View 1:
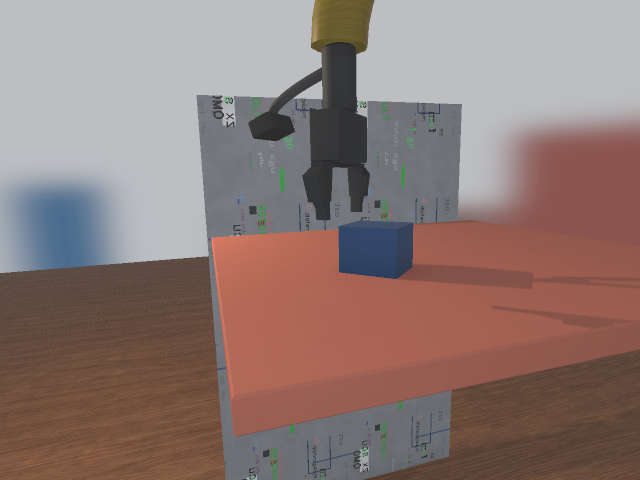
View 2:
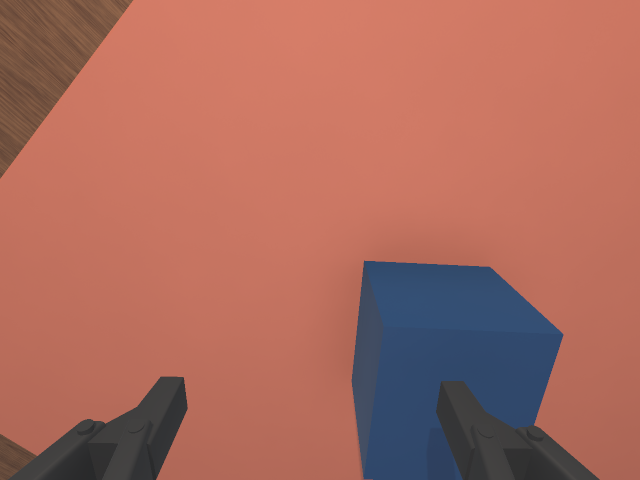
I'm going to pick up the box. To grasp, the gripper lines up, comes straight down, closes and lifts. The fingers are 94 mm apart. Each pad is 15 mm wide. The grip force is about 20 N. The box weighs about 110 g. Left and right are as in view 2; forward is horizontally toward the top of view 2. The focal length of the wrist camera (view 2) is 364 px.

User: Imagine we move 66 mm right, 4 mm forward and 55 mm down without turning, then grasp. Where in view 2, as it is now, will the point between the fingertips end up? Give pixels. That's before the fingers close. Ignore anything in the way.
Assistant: [442, 308]

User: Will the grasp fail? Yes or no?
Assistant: No

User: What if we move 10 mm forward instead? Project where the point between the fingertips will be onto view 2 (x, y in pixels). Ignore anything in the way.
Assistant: [312, 374]
